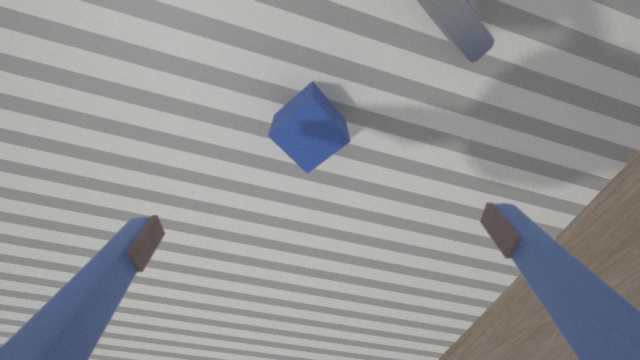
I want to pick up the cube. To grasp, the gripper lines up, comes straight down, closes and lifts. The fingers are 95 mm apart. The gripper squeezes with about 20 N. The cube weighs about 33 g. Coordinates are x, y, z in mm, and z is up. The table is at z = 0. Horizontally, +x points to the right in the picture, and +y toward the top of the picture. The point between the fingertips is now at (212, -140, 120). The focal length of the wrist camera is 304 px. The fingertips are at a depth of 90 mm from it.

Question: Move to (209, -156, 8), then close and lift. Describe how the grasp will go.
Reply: It's held firmly, and lifts cleanly.

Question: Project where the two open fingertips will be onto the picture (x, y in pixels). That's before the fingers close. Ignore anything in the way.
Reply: (237, 126) and (387, 121)

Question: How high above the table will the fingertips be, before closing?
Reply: 8 mm

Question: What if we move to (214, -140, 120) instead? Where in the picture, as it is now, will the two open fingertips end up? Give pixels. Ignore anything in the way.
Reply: (170, 223) and (490, 211)

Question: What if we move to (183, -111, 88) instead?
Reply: (89, 96) and (376, 85)

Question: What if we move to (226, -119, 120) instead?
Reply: (194, 162) and (559, 148)

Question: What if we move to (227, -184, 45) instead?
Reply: (263, 196) and (426, 190)
